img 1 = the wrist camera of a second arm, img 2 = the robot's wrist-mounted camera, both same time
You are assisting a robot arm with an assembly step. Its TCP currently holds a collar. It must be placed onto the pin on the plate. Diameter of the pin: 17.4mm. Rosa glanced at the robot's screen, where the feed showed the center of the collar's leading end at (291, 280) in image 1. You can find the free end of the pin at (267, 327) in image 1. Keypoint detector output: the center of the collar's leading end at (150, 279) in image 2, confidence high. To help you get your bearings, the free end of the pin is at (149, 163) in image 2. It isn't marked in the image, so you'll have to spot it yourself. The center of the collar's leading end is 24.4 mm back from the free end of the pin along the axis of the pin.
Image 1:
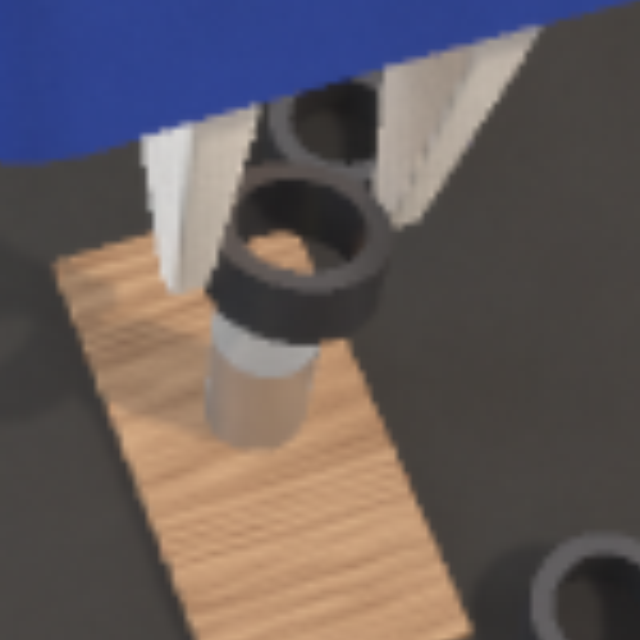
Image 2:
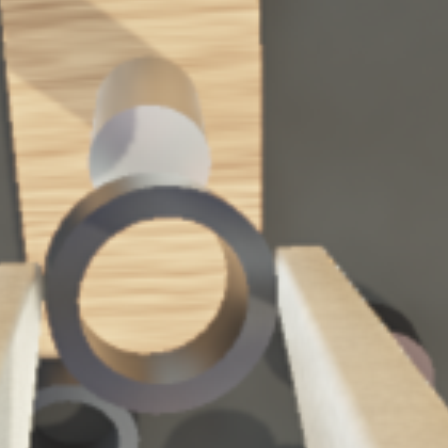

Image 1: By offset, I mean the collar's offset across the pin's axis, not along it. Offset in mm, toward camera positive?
5 mm
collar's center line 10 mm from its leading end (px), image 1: (300, 229)
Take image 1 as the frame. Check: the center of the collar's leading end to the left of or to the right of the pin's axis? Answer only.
right
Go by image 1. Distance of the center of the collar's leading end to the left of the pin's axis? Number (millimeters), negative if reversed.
-2
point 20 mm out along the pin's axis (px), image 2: (151, 222)
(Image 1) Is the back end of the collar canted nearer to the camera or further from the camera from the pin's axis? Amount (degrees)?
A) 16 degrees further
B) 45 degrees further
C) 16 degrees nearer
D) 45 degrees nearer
A
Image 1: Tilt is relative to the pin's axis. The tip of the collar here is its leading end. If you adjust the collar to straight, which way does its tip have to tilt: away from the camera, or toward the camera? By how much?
Away from the camera, 16 degrees
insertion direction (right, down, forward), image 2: [-0.02, -0.48, 0.88]
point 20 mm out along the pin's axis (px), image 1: (277, 262)
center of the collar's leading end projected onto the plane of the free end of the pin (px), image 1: (277, 358)
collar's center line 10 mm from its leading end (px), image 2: (163, 300)
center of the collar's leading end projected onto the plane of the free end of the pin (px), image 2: (148, 199)
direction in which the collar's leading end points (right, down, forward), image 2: [-0.15, -0.25, 0.96]
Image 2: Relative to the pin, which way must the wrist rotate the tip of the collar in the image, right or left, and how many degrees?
Right, 8 degrees
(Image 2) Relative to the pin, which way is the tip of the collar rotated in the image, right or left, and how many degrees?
Left, 8 degrees
